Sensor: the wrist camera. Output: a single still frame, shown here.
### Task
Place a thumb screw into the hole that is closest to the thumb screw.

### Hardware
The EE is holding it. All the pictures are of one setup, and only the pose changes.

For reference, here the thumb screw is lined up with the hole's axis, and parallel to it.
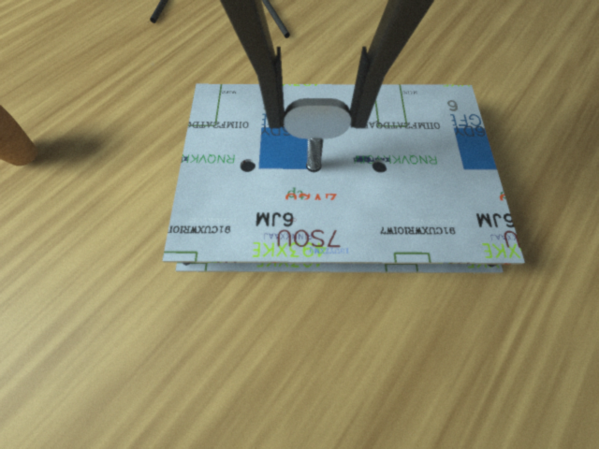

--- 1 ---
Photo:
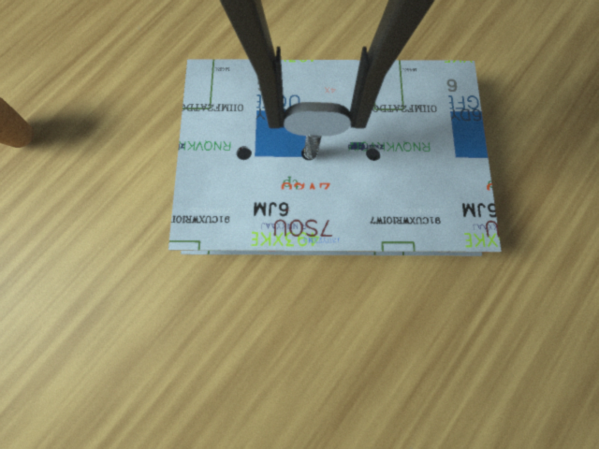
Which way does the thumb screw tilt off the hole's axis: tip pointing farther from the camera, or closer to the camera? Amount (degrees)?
farther, 1.1 deg
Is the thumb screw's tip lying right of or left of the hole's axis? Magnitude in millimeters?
right, 1.0 mm
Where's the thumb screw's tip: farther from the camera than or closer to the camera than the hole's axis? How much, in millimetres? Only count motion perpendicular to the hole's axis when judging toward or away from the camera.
closer, 0.8 mm
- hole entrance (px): (308, 153)
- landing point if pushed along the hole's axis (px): (310, 154)
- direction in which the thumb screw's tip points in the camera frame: [-0.05, 0.20, 0.98]

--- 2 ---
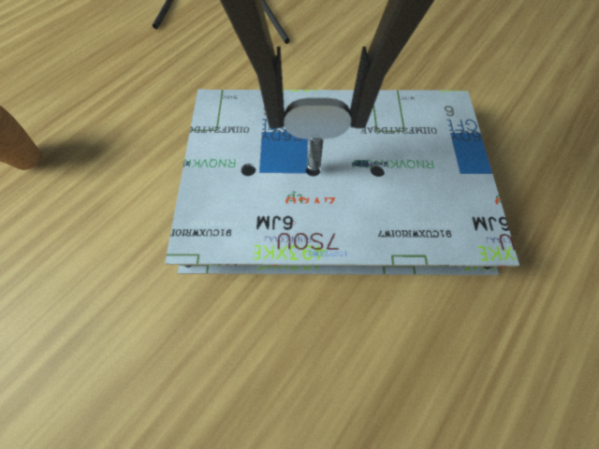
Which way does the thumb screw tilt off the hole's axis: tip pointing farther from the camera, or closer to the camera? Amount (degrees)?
0.0 deg
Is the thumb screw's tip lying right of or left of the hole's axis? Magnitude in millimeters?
right, 0.3 mm
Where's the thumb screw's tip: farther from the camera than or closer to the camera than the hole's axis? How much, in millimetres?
0.0 mm
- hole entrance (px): (313, 170)
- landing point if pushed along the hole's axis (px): (313, 170)
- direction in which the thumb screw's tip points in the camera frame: [0.00, 0.41, 0.91]

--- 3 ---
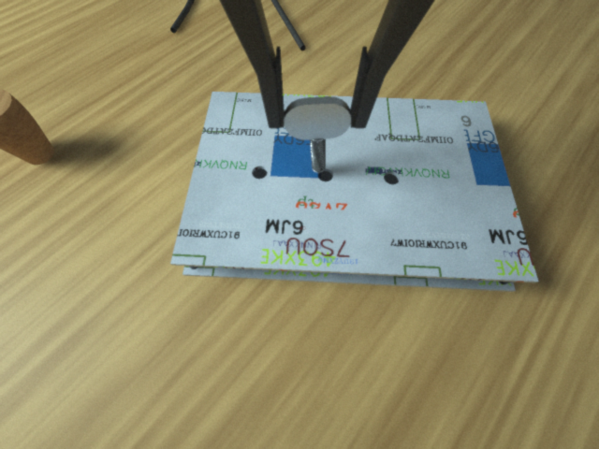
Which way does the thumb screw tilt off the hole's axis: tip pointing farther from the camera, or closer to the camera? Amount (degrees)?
closer, 1.0 deg
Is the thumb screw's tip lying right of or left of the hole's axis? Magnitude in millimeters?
left, 4.2 mm
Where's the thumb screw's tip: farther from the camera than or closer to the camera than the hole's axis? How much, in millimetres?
farther, 2.0 mm
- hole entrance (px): (325, 175)
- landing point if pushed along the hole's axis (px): (318, 171)
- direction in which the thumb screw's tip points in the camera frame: [0.08, 0.46, 0.88]

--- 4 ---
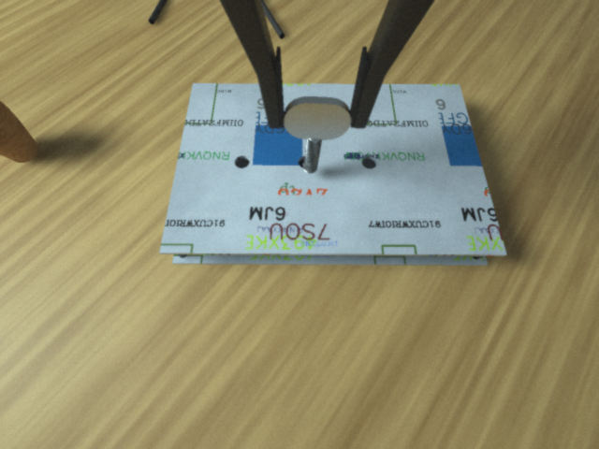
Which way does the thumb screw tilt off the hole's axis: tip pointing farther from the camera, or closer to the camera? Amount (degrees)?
closer, 4.9 deg
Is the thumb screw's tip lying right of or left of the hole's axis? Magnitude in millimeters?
right, 2.8 mm
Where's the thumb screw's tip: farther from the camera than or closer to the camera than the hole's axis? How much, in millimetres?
closer, 8.6 mm
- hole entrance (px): (305, 162)
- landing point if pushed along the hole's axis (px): (310, 174)
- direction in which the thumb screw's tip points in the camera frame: [-0.06, 0.48, 0.88]
